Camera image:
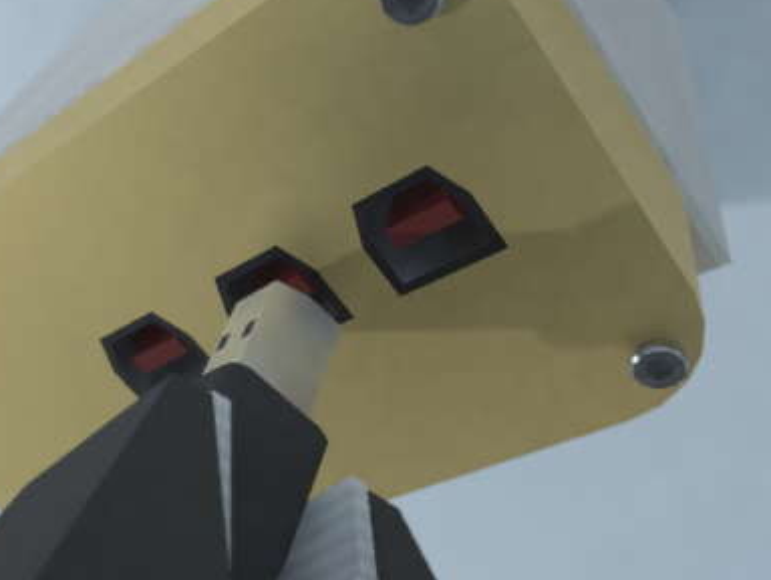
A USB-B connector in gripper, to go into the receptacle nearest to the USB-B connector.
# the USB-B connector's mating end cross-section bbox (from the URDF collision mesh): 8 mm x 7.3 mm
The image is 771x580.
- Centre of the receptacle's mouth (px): (276, 301)
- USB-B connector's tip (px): (285, 315)
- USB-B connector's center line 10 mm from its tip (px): (249, 399)
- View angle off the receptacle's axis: 39 degrees
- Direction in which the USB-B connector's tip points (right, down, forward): [0.34, -0.70, 0.62]
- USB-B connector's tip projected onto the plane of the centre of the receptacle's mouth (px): (293, 292)
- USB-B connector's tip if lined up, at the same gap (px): (268, 324)
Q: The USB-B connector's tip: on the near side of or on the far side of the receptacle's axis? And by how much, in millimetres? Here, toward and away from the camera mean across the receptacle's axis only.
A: Near side, 2 mm
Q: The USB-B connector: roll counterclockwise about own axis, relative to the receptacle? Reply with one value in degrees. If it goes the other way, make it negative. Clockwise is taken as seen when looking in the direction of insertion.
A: 7
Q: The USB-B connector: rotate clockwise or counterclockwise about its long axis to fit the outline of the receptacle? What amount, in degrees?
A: Clockwise, 7 degrees
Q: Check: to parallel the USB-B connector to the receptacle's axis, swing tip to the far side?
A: Yes
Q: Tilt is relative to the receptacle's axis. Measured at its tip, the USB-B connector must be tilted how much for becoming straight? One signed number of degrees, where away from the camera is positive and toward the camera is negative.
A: +11°
